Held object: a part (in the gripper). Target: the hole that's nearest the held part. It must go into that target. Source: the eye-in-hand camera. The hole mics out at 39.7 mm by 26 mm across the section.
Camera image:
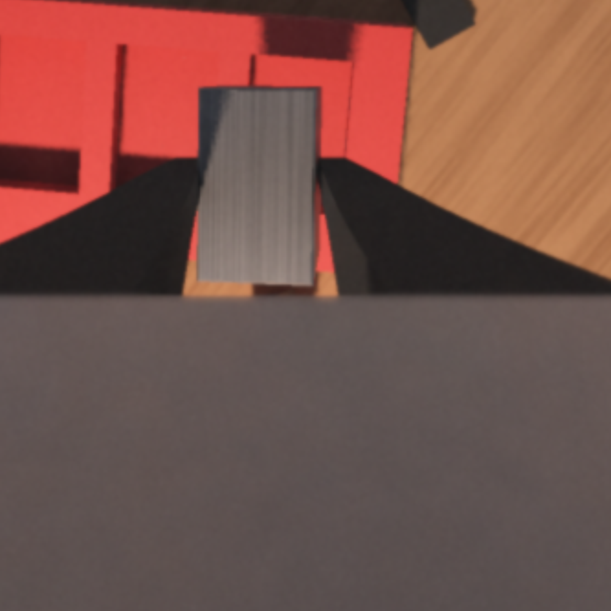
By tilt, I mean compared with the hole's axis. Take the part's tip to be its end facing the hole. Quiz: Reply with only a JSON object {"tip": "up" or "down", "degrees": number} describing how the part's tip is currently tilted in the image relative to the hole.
{"tip": "down", "degrees": 7}
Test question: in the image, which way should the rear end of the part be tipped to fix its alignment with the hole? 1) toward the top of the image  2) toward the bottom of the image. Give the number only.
2
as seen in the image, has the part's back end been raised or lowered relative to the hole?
it's been raised.
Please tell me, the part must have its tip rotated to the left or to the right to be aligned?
To the left.
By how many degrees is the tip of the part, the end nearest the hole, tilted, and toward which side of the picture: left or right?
3° to the right
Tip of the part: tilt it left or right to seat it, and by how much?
Left by 3°
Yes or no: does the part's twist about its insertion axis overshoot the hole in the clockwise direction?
No
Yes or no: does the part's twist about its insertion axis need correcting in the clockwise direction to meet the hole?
Yes
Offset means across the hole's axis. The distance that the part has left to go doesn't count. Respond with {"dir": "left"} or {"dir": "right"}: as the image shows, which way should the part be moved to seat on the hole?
{"dir": "right"}
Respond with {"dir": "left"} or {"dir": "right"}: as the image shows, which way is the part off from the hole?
{"dir": "left"}
